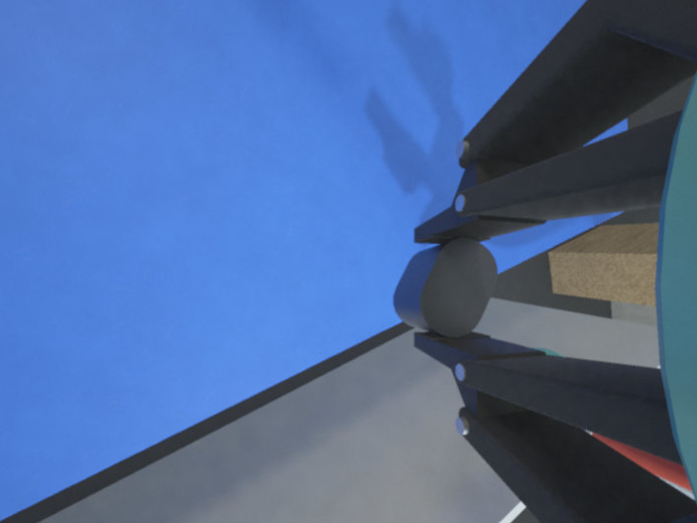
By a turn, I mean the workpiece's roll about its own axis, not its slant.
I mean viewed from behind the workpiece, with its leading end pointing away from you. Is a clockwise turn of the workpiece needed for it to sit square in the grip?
No
